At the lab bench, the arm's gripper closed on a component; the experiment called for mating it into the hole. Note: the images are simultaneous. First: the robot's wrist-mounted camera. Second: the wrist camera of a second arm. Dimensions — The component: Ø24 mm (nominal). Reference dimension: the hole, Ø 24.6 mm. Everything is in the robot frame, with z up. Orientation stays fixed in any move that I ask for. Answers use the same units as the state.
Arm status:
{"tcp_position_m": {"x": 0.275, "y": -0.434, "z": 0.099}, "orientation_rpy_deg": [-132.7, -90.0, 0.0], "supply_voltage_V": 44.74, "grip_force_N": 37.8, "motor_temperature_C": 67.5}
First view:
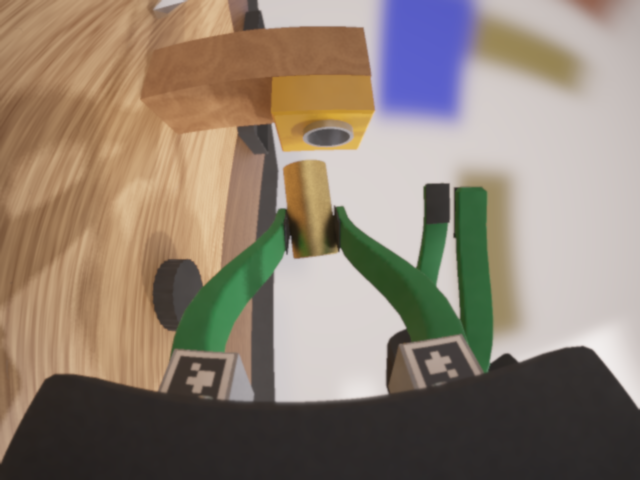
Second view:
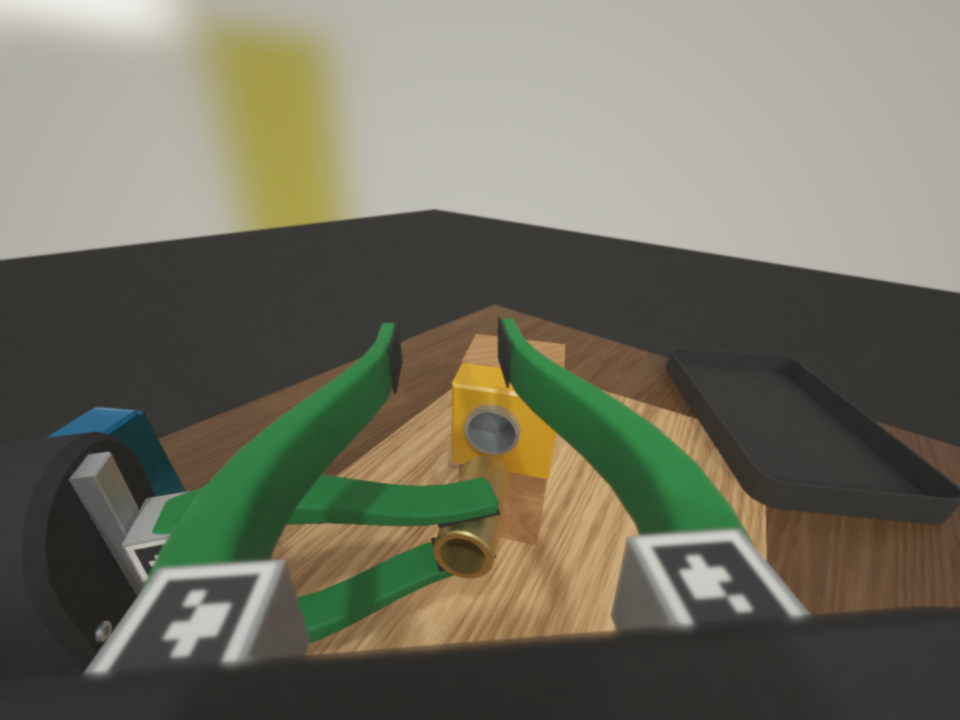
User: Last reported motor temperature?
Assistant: 67.5 C
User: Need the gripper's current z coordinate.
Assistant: 0.099 m
